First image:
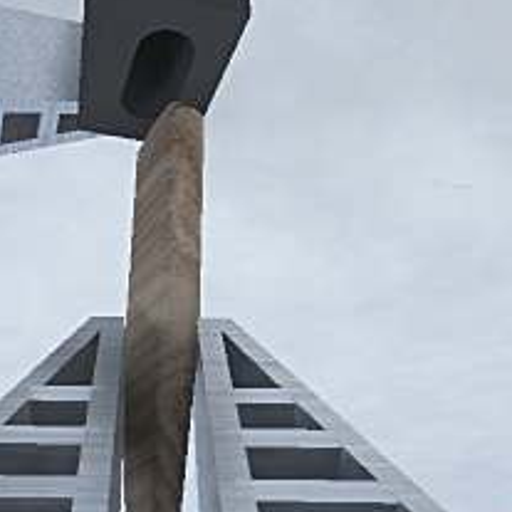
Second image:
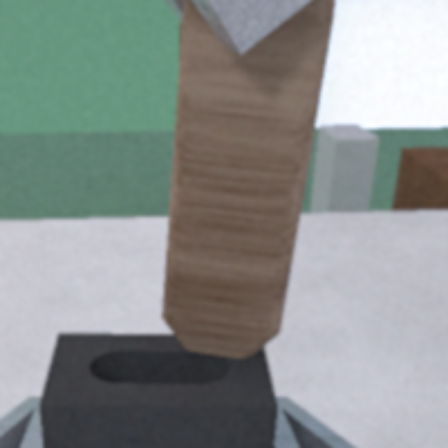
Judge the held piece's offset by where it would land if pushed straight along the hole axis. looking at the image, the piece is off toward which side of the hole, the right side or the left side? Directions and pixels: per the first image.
the right side
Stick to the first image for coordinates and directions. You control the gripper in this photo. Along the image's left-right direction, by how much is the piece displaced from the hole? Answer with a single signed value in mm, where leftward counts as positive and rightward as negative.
-2 mm
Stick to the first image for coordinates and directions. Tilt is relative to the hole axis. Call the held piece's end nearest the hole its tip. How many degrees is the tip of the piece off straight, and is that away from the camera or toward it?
2.7°, toward the camera
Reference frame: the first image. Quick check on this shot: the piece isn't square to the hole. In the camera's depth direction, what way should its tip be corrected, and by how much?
Away from the camera, 2.7°
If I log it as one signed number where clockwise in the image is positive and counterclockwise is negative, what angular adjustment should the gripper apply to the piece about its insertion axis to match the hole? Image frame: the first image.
-10.8°
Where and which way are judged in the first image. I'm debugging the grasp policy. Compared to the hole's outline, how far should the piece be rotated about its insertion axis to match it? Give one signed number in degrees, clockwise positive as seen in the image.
-10.8°
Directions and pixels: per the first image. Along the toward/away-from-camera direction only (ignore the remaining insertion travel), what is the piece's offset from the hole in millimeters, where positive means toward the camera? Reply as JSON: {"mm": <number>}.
{"mm": -9}
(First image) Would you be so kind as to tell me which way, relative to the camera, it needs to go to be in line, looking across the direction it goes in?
Toward the camera
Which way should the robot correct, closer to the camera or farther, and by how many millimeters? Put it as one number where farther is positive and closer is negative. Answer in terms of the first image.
-9 mm
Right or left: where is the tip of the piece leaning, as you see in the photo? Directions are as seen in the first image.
right
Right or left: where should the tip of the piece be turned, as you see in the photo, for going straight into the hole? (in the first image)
left
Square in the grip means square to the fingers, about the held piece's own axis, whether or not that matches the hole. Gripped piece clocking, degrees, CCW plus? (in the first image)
-25.5°
